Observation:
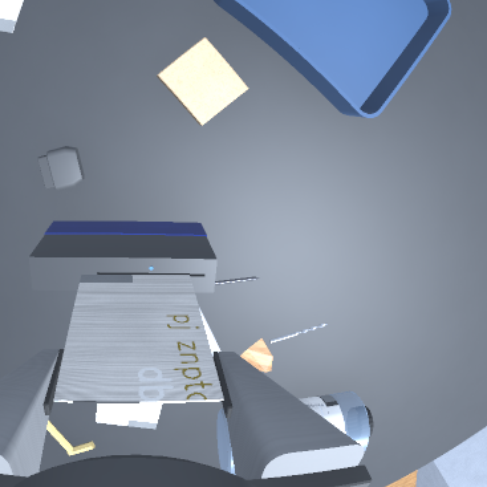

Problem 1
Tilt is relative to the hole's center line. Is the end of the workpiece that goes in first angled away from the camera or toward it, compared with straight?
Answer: toward
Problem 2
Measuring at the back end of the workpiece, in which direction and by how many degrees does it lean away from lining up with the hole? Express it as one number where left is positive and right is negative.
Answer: -2°
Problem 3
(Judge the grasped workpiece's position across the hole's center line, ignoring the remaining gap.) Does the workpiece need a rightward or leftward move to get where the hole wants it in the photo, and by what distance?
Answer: Rightward, 7.8 mm
